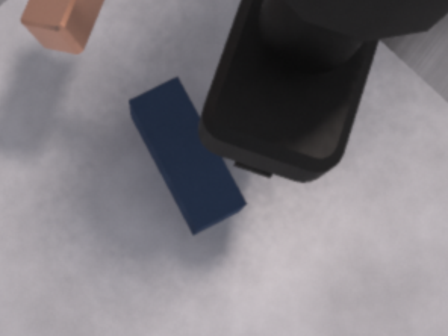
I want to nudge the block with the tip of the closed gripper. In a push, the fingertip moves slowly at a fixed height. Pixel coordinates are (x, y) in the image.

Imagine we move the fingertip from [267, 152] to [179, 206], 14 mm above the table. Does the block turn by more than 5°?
Yes
